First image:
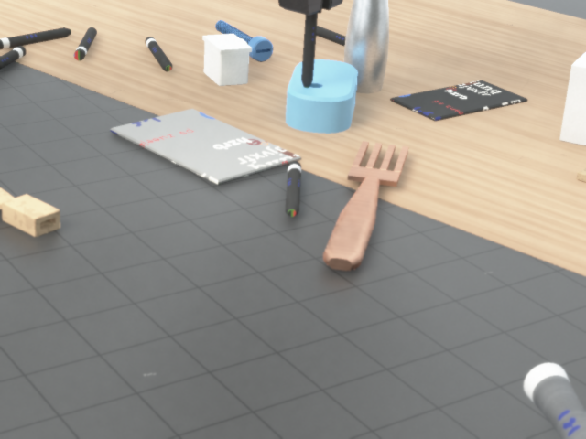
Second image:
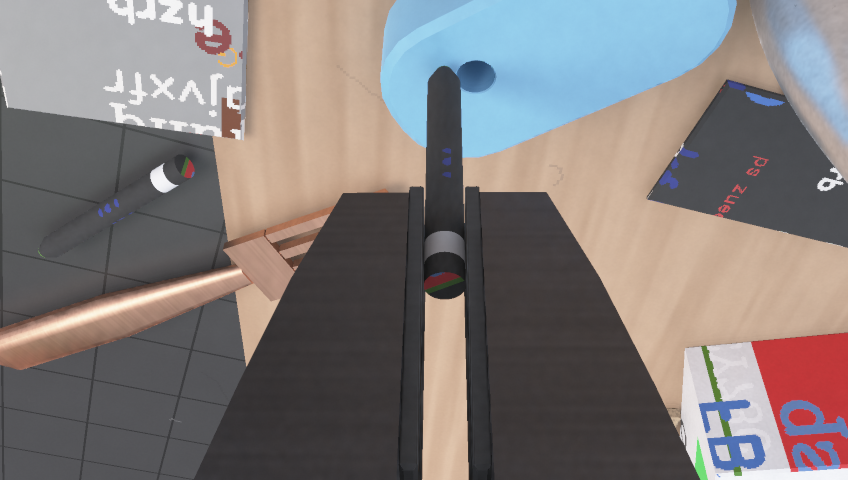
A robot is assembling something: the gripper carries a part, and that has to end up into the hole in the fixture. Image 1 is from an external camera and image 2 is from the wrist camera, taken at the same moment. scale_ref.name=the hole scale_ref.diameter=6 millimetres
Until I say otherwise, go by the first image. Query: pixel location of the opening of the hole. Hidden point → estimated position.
[315, 85]

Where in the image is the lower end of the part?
[306, 87]

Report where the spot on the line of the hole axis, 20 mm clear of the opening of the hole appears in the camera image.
[318, 39]

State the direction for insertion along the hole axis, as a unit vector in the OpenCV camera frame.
[-0.06, 0.91, 0.41]

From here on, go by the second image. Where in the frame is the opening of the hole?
[475, 77]

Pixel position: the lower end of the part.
[443, 72]

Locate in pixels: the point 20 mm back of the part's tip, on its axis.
[444, 158]

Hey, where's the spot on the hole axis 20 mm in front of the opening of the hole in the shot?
[479, 163]

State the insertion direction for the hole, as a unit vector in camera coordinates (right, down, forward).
[0.02, -0.72, 0.70]

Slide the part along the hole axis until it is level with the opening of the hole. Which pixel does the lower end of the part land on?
[443, 72]

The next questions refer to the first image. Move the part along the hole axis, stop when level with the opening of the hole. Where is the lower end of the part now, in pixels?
[306, 87]

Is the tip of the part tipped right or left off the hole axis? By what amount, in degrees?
0°

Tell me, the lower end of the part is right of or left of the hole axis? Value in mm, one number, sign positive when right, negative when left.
-4

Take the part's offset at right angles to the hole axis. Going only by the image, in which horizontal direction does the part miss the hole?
Leftward

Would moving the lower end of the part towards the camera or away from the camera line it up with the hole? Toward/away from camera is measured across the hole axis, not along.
away

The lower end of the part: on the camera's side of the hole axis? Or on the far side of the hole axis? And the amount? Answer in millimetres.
3 mm to the camera's side

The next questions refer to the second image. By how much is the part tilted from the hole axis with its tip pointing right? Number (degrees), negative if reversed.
0
